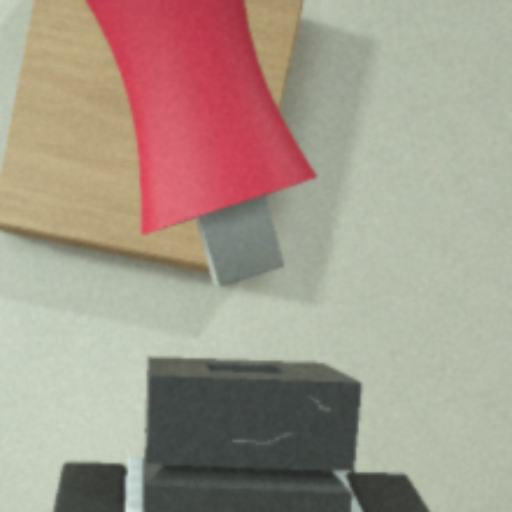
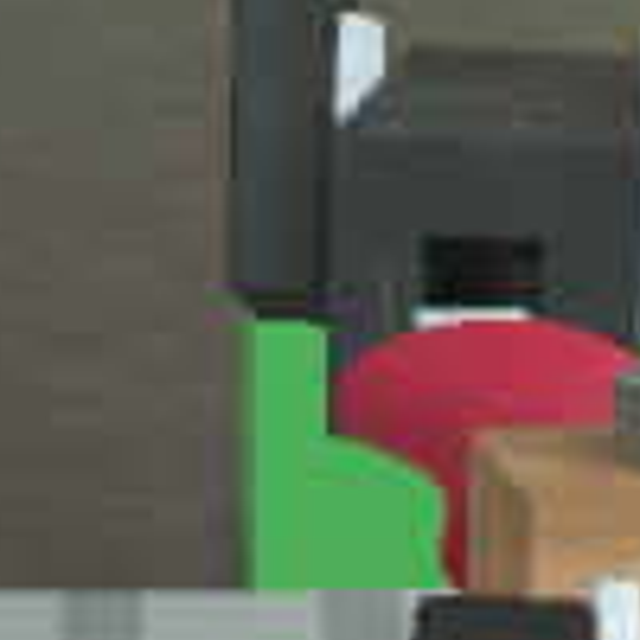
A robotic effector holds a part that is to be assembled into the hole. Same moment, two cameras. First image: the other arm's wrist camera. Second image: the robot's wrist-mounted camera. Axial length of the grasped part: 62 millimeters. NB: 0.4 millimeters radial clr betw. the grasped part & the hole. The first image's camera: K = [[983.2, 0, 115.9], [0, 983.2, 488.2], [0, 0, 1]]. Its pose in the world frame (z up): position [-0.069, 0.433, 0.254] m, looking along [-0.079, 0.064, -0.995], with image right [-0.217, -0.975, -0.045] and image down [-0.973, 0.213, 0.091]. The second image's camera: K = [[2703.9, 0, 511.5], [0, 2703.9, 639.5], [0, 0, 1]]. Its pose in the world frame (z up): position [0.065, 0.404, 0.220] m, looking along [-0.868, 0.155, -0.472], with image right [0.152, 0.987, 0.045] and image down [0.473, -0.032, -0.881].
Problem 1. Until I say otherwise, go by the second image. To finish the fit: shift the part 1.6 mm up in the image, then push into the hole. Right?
Not yet. Tilt the part's tail end 20 degrees left, pivoting on its leading end. Then make that move, and push it straight in.
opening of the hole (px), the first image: (244, 368)
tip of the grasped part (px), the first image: (248, 276)
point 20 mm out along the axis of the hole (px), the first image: (259, 122)
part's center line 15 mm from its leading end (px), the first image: (198, 99)
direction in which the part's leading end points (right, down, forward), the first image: [0.30, 0.93, 0.21]
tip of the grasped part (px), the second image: (464, 363)
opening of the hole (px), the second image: (482, 297)
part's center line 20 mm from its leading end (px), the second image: (566, 478)
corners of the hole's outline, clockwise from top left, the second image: (423, 234), (544, 240), (540, 359), (420, 353)
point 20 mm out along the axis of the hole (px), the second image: (434, 397)
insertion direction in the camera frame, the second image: [0.10, -0.35, 0.93]
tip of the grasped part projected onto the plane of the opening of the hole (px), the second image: (480, 327)
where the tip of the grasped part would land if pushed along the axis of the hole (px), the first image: (243, 366)
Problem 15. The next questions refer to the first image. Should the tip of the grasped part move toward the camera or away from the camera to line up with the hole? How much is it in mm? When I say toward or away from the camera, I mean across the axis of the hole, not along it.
toward, 1.6 mm
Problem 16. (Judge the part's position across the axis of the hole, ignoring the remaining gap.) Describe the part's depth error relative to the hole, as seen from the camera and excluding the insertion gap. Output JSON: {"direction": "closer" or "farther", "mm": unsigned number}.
{"direction": "farther", "mm": 1.6}
